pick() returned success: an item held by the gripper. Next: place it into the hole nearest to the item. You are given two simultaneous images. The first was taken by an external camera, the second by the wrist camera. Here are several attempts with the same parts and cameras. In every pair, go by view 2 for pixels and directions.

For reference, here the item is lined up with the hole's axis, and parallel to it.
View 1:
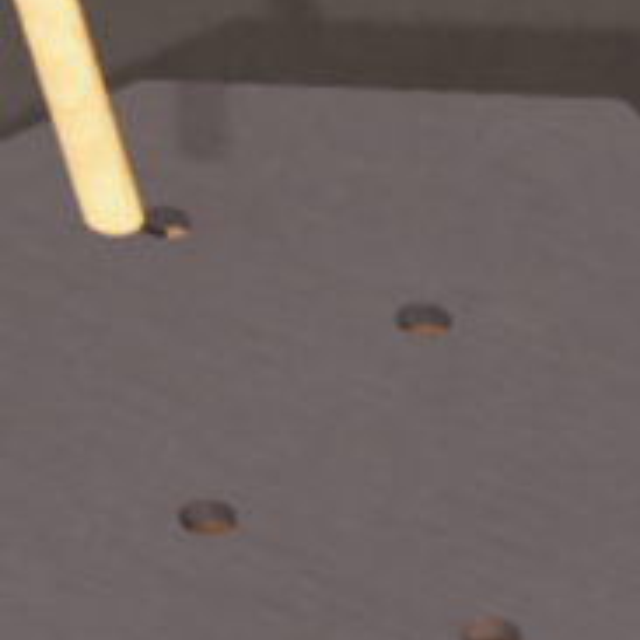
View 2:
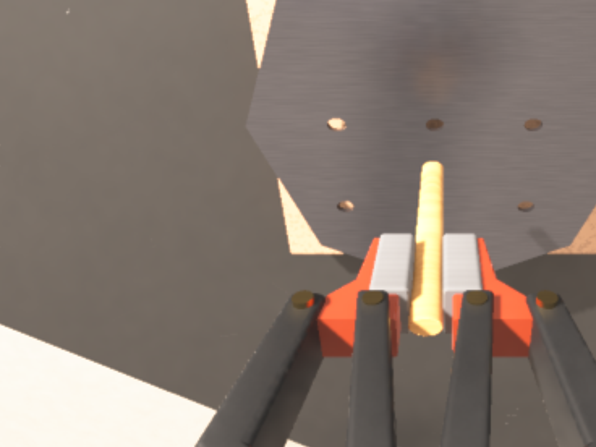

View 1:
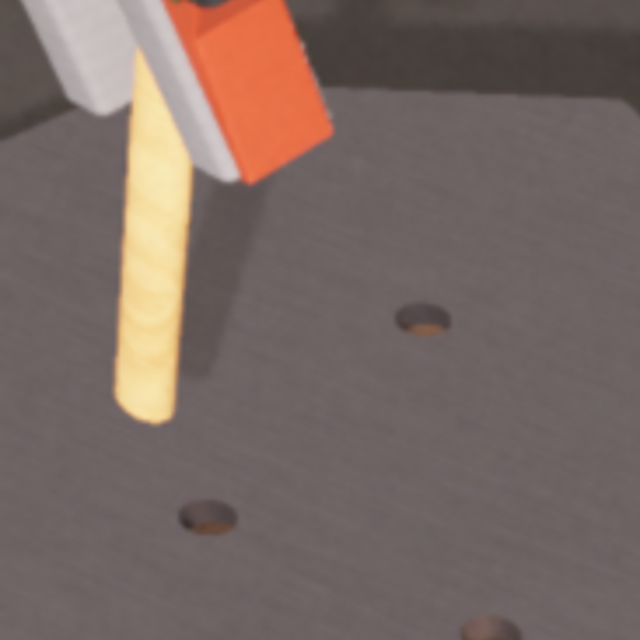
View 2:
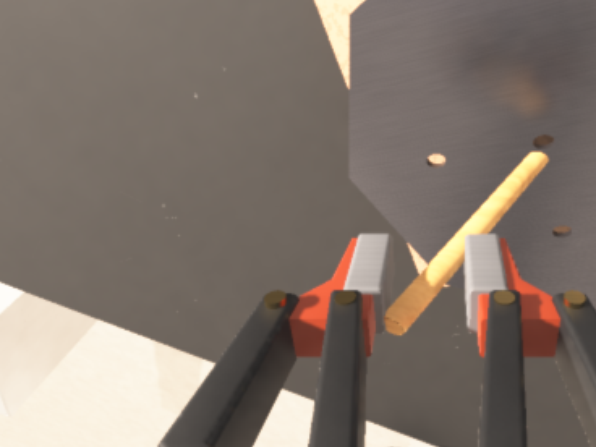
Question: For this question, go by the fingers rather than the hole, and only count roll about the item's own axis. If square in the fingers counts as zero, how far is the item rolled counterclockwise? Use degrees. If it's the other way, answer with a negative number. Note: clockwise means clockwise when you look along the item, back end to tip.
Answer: 17

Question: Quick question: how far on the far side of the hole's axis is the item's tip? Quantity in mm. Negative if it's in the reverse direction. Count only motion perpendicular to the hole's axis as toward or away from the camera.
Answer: -4
